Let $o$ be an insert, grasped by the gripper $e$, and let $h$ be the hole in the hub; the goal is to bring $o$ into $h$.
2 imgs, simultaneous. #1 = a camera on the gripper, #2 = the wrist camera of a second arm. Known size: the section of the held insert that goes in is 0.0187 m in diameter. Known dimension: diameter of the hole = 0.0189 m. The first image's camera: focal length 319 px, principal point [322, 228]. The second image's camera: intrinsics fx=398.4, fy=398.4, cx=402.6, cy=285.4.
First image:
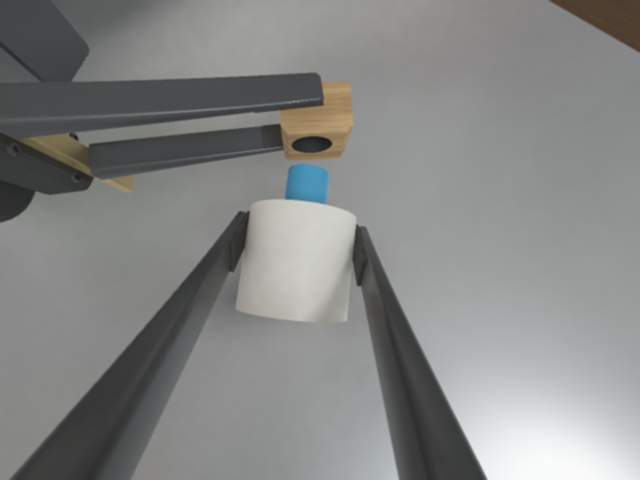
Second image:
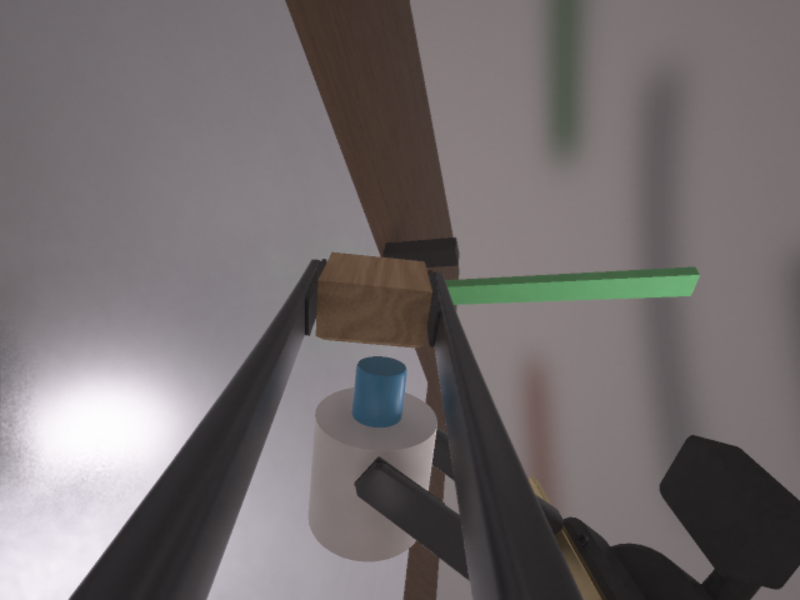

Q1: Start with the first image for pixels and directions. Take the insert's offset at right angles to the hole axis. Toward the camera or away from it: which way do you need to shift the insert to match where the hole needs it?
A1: Away

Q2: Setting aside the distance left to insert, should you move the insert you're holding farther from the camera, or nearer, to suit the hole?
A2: Farther

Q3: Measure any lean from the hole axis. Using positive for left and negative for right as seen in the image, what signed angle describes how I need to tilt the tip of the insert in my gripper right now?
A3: 9.9°

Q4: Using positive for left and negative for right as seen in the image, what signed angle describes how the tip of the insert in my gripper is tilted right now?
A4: -9.9°

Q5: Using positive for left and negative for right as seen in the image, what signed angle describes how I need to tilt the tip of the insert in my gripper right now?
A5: 9.9°

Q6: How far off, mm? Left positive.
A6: 1.9 mm

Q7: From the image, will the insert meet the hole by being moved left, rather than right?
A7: No

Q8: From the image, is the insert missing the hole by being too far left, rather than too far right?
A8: Yes
